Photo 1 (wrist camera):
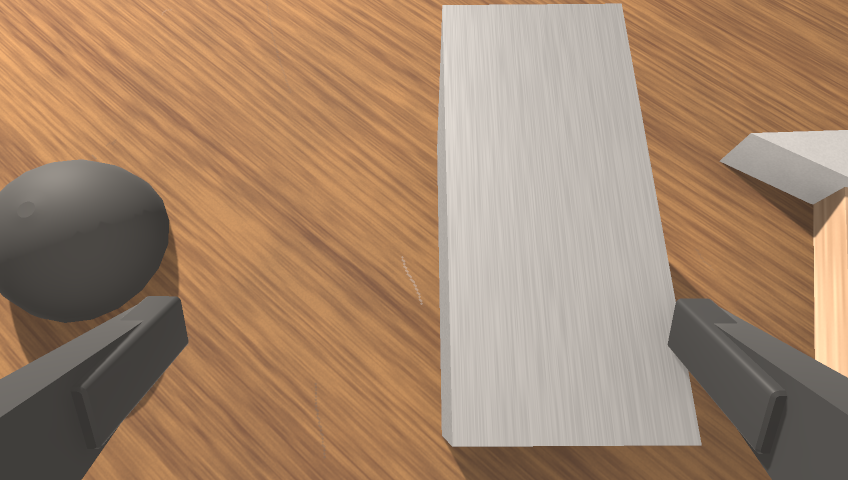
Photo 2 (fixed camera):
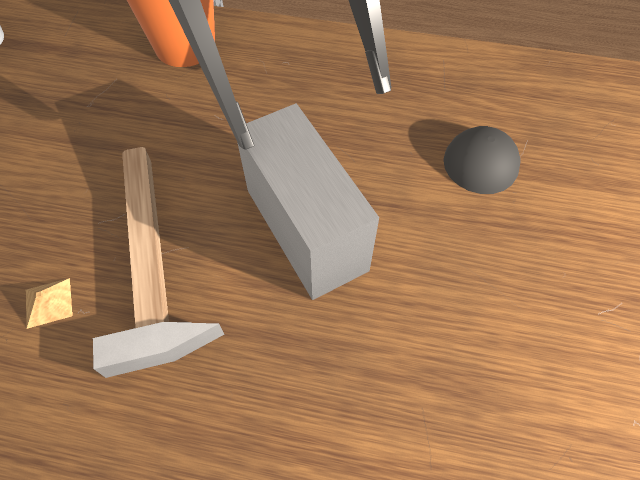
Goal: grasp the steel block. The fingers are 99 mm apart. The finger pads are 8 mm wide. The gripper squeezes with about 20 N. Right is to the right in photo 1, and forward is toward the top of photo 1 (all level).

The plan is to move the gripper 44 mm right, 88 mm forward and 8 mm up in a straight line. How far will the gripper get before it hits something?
All the way
